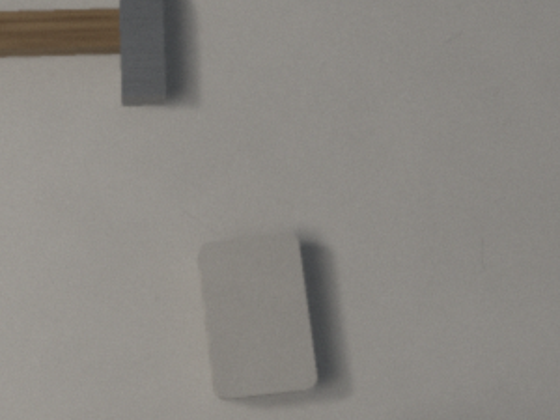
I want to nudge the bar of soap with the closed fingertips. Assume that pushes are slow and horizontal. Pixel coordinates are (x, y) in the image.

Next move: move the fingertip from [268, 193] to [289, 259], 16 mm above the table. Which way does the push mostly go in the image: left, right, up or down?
down

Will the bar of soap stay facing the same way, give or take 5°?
No
